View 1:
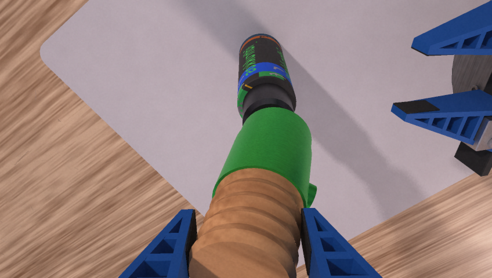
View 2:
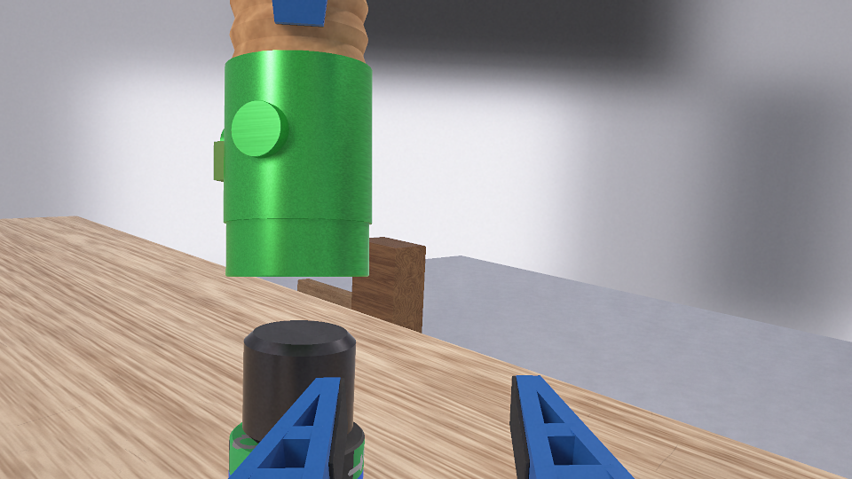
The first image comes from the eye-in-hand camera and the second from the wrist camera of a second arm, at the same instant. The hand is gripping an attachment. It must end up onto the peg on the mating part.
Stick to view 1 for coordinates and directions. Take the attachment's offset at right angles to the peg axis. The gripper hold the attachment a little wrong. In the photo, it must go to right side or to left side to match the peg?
Left side
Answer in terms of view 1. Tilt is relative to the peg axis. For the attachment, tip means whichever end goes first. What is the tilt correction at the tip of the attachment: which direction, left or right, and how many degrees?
Left, 11°
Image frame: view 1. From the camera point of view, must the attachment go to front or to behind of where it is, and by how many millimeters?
To front, 1.1 mm
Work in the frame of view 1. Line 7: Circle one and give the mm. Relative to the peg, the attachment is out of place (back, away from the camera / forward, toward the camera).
Back, away from the camera, 1.1 mm
